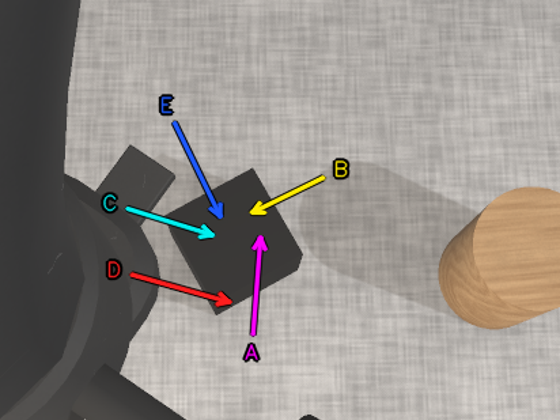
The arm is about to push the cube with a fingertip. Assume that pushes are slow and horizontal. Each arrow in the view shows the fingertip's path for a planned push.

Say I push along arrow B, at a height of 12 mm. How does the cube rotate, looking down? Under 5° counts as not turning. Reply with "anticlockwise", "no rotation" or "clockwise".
anticlockwise
